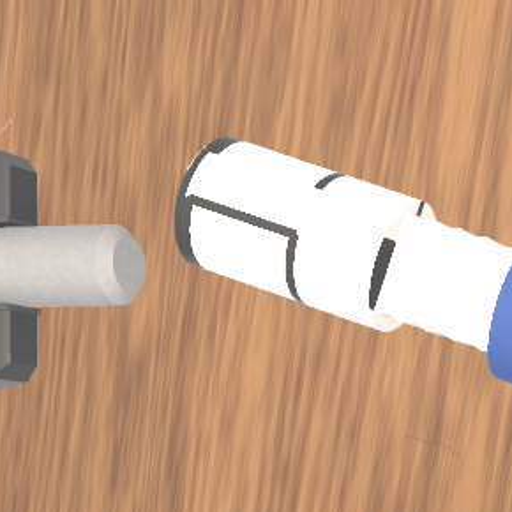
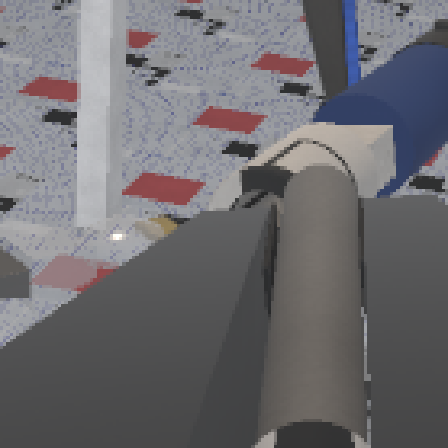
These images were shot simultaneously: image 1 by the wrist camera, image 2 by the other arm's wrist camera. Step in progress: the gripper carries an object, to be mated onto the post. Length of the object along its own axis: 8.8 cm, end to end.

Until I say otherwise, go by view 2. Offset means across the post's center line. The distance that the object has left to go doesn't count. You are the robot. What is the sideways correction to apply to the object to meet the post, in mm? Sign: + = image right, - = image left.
+6.1 mm

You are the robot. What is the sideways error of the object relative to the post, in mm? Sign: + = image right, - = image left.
-6.1 mm

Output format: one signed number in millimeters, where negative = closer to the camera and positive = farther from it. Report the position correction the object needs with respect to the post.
-6.0

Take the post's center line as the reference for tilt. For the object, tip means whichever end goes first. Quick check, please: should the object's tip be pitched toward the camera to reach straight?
Yes

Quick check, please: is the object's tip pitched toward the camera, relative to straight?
No

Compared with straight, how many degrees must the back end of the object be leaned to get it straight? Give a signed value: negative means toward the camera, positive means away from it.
+2°

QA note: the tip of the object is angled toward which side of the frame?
Left

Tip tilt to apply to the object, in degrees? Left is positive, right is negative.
-19°

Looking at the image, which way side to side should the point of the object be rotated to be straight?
Right
